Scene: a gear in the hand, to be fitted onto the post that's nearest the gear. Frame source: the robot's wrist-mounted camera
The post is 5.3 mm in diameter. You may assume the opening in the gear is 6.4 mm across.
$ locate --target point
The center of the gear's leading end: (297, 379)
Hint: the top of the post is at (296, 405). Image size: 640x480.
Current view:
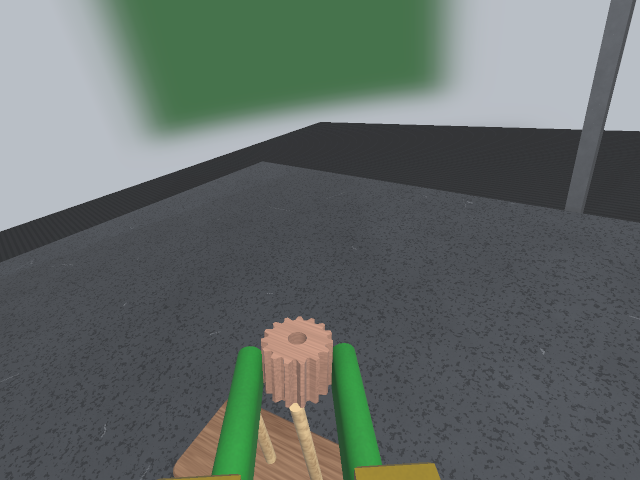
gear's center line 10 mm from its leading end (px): (297, 357)
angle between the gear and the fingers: 90.0 deg
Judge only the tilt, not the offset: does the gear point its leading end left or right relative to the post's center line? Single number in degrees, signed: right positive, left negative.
-10.5
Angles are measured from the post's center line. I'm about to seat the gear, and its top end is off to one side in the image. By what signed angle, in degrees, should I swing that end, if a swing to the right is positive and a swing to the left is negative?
-10.5°
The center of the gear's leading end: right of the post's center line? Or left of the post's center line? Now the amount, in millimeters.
3.0 mm right
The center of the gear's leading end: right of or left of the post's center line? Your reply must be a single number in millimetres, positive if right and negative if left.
3.0
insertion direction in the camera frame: [0.14, 0.87, 0.47]
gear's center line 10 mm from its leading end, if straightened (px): (292, 359)
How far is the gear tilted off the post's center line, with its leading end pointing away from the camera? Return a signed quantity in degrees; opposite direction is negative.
-3.5
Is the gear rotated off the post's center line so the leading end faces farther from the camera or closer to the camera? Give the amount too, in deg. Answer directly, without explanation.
3.5 deg closer
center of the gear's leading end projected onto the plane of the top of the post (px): (304, 404)
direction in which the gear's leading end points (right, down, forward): [-0.02, 0.93, 0.38]
